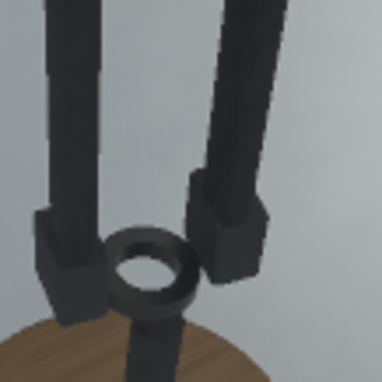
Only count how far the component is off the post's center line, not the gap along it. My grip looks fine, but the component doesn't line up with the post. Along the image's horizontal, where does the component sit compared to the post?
To the left of it.
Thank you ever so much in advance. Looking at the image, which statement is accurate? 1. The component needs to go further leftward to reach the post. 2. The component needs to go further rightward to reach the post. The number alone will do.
2
